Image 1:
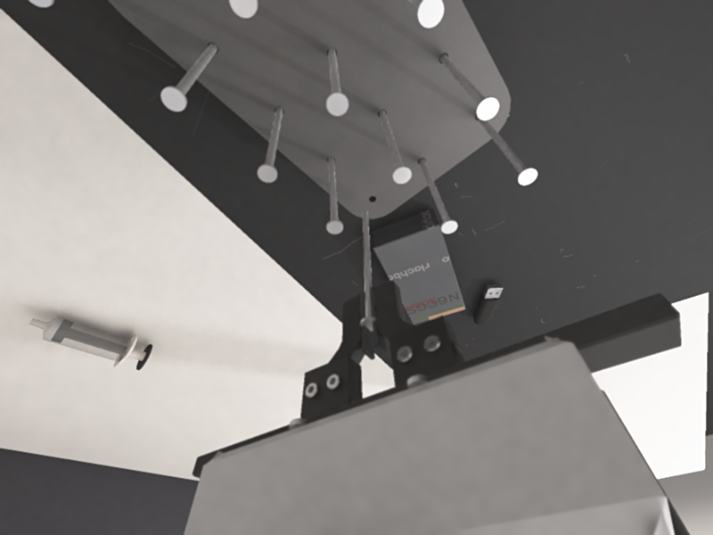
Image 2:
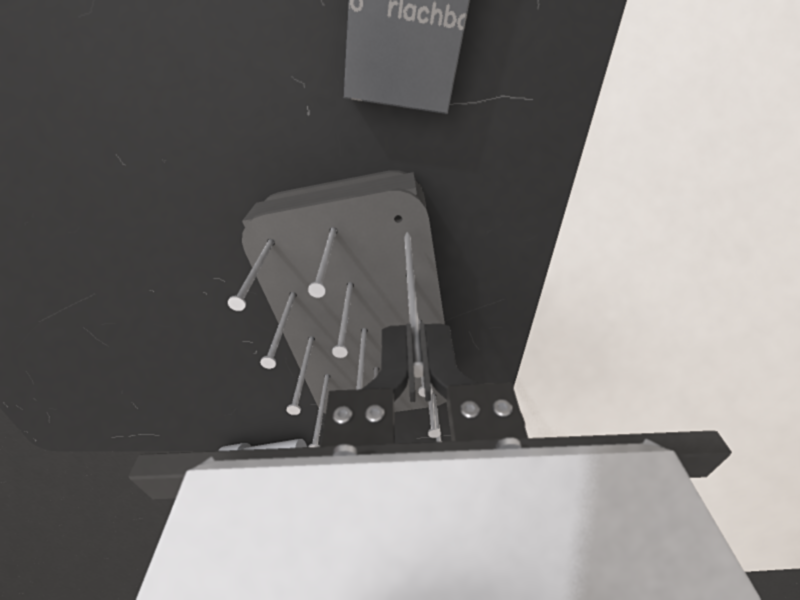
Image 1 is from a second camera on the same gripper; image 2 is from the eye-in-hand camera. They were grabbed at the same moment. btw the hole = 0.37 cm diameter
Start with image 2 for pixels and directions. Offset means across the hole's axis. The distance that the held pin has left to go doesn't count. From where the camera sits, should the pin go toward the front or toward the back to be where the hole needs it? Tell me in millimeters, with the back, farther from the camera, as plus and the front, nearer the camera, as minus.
-3.0 mm
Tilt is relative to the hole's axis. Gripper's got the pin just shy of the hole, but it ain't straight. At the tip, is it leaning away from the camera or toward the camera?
Toward
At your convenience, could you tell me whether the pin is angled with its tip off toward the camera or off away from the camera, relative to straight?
Toward
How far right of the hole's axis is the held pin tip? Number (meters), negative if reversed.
0.0036
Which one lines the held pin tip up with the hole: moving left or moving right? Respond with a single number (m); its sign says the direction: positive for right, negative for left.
-0.0036
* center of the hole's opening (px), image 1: x=372, y=199
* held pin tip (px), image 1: x=364, y=208
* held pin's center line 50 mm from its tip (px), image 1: x=367, y=275
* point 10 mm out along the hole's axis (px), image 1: x=374, y=211
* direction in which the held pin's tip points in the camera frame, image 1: [0.00, -0.65, 0.76]
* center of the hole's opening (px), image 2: x=398, y=219
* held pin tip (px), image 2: x=407, y=232
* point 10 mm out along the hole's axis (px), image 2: x=398, y=228
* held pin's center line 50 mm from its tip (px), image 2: x=413, y=312
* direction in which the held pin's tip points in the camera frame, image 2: [-0.03, -0.68, 0.73]
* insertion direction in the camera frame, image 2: [-0.01, -0.58, 0.81]
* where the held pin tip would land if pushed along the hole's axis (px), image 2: x=406, y=224
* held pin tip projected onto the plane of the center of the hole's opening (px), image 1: x=363, y=198
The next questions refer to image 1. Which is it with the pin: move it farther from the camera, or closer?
Move it farther from the camera, 1.2 mm.
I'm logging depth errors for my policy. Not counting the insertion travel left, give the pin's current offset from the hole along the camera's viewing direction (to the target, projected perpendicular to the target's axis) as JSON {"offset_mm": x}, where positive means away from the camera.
{"offset_mm": -1.2}
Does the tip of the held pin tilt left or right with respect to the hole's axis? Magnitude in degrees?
right, 3 deg
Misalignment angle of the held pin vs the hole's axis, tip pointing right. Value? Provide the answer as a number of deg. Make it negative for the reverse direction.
3
